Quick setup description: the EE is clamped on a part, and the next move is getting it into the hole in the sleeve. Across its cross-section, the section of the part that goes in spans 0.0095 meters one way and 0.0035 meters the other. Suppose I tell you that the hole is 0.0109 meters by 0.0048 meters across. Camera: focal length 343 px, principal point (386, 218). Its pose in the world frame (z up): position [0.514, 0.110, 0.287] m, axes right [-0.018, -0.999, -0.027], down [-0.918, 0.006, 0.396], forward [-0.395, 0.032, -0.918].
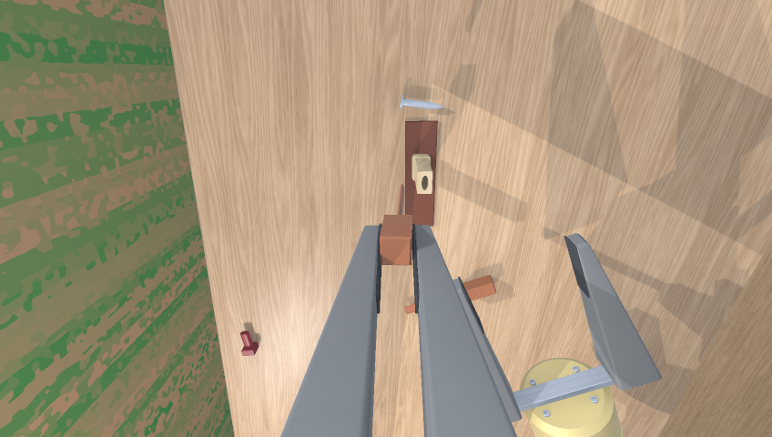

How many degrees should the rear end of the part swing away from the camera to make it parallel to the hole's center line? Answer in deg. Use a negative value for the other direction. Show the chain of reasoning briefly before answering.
Tip at (402, 191)
50 mm back along its center line: (399, 217)
If it were straight, that would be at (403, 221)
The difference has a component of 4.2 px closer to the camera
At about 1.75 px/mm, that's 4.2 / 1.75 = 2.4 mm
Its rear end leans asin(2.4 / 50) = 3° that way, so its tip points farther from the camera
Final answer: 3
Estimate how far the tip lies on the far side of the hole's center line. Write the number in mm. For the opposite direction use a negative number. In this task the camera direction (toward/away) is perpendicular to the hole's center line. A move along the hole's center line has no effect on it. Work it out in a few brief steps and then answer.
Tip at (402, 191), hole at (424, 183)
Gap along the axis ≈ 21.4 mm
Pushed straight in, it lands at (401, 181)
Its miss has a component of 5.4 px closer to the camera
Scale that way ≈ 1.33 px/mm
Offset = 5.4 / 1.33 = 4.1 mm
Final answer: -4.1
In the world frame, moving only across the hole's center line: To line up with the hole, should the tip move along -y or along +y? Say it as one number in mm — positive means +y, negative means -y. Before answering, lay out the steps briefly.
Move right ≈ 16.3 mm, along [0.16, -0.99, 0.00]
Move farther from the camera ≈ 4.0 mm, along [-0.99, -0.16, 0.00]
y: 16.3 × -0.99 + 4.0 × -0.16 = -16.8 mm
Final answer: -16.8
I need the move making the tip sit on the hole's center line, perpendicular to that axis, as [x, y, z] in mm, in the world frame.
[-1.4, -16.8, 0.0]
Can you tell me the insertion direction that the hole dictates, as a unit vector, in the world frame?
[0.00, 0.00, -1.00]
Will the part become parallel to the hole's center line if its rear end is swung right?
Yes
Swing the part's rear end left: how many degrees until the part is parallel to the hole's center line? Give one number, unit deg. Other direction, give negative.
-2
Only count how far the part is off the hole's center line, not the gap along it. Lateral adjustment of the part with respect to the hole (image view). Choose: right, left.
Right
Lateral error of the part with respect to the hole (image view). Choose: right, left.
Left
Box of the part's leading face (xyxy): [399, 184, 404, 197]
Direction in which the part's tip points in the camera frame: [0.07, -0.36, 0.93]
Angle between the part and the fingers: 20 degrees
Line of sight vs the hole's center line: 18 degrees
